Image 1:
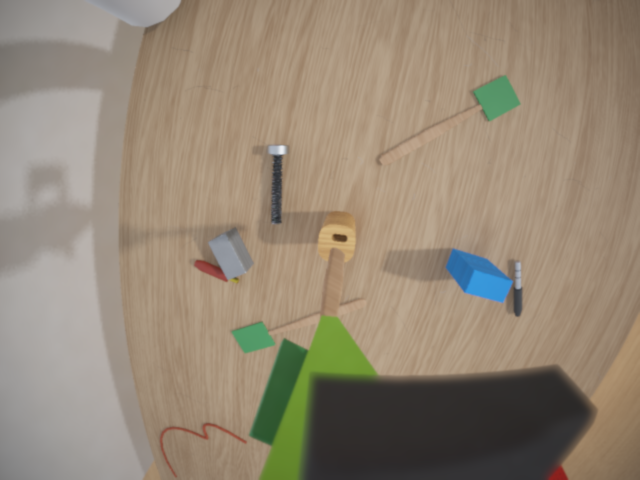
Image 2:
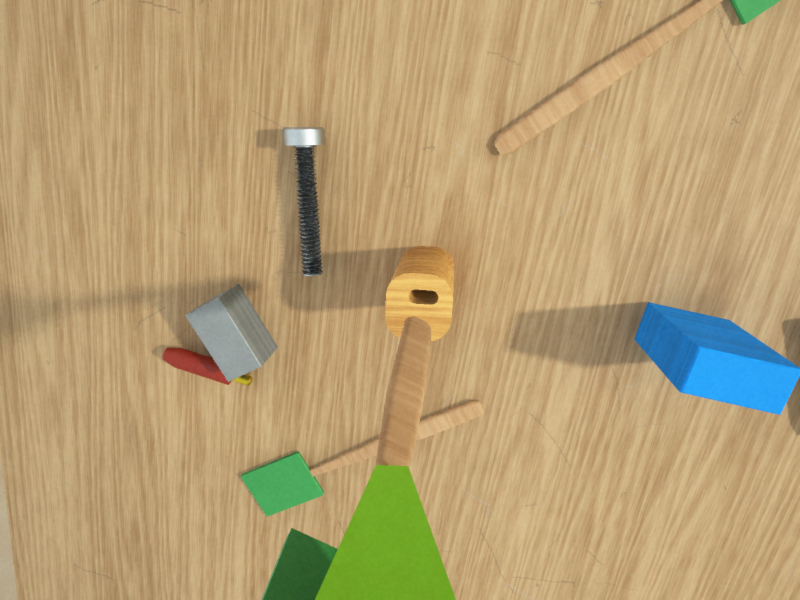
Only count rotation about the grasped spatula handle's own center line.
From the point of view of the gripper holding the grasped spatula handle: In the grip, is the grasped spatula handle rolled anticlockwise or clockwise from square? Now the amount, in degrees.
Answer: 24° clockwise
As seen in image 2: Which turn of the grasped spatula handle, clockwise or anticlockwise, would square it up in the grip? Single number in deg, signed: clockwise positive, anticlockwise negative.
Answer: -24
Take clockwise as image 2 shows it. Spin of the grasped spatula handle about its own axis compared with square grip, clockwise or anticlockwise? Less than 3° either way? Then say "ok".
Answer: clockwise
